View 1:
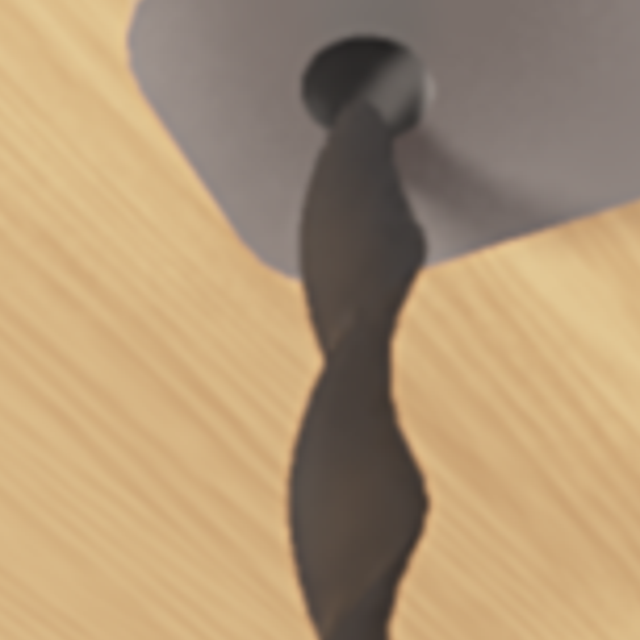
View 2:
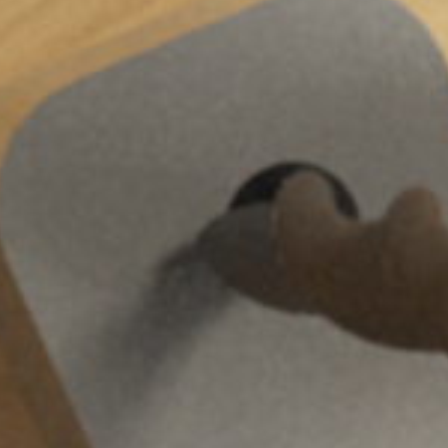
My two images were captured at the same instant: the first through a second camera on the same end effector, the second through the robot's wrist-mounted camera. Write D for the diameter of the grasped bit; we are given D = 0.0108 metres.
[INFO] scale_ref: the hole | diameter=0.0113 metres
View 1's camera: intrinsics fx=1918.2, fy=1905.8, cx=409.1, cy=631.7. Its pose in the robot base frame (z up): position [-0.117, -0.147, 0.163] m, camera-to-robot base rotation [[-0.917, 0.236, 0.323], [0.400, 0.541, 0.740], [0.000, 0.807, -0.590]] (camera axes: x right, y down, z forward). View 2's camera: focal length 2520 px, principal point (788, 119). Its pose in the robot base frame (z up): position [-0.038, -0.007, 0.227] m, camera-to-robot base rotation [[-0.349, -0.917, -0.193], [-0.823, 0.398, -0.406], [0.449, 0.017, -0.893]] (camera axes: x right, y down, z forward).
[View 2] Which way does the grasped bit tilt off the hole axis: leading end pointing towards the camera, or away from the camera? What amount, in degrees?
1° away
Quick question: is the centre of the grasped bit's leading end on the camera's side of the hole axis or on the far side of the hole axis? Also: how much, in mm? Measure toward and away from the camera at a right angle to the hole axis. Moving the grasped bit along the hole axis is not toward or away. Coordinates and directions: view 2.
3 mm to the camera's side
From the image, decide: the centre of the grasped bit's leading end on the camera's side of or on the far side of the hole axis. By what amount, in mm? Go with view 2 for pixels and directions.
3 mm to the camera's side
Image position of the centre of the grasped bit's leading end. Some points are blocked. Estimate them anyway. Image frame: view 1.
(365, 147)
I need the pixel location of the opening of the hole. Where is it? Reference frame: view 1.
(366, 90)
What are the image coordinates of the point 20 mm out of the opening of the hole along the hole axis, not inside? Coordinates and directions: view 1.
(363, 251)
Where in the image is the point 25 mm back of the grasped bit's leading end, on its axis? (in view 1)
(361, 360)
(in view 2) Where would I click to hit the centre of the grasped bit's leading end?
(263, 233)
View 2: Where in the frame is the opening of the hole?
(292, 231)
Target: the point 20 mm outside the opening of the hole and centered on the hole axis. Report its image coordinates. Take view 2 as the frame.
(367, 247)
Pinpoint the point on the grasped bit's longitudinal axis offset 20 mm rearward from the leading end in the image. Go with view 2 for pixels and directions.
(332, 250)
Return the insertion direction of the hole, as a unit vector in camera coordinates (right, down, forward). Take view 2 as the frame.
[-0.45, -0.02, 0.89]
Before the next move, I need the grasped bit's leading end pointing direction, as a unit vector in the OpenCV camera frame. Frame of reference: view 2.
[-0.43, -0.02, 0.90]
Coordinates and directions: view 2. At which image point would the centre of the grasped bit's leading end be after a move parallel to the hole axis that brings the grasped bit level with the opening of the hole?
(251, 231)
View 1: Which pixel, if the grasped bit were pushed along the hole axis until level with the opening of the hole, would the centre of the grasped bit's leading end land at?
(366, 121)
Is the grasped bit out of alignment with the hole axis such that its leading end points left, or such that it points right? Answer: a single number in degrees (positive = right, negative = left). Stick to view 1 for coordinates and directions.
0
